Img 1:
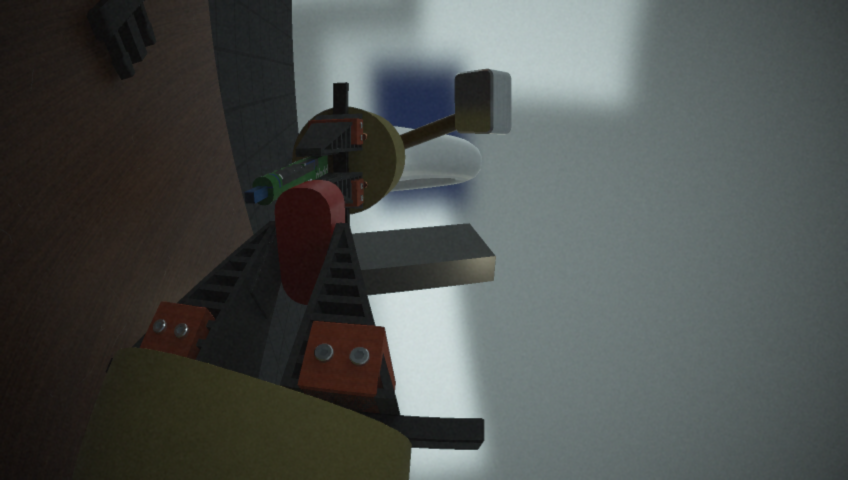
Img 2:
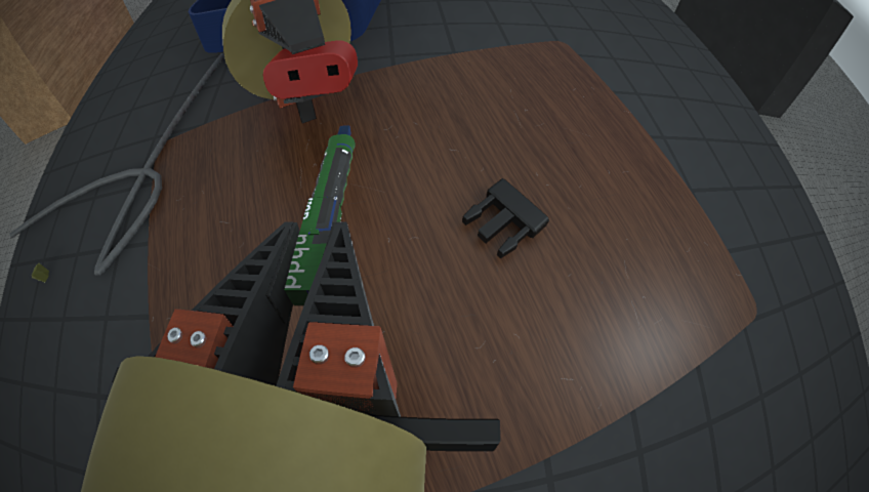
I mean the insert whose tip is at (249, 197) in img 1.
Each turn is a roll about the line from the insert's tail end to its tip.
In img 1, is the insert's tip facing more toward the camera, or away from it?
Toward
